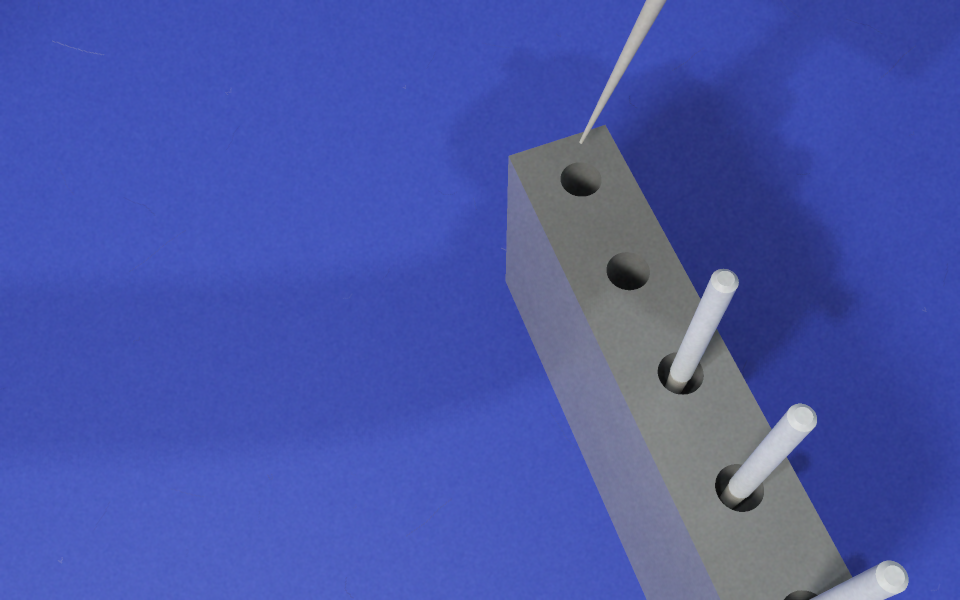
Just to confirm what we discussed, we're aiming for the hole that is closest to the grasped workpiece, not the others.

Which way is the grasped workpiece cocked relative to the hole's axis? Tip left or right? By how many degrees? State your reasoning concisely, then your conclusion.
Tip at (580, 142)
30 mm back along its center line: (630, 49)
If it were straight, that would be at (591, 69)
The difference has a component of 36.5 px right
At about 4.04 px/mm, that's 36.5 / 4.04 = 9.0 mm
Its upper end leans asin(9.0 / 30) = 17° that way, so its tip points left
=> 17° left
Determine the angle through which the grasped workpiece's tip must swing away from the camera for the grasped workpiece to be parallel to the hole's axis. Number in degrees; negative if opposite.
23
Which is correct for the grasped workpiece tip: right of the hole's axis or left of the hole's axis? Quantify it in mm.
1.4 mm left
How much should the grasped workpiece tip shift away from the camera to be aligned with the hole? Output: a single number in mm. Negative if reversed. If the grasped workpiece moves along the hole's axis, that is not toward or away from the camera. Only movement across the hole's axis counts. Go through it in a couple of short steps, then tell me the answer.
Tip at (580, 142), hole at (581, 179)
Gap along the axis ≈ 3.9 mm
Pushed straight in, it lands at (579, 151)
Its miss has a component of 27.8 px farther from the camera
Scale that way ≈ 3.0 px/mm
Offset = 27.8 / 3.0 = 9.3 mm
=> -9.3
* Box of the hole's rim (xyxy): [560, 162, 601, 196]
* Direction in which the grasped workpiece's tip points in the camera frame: [-0.35, 0.68, 0.65]
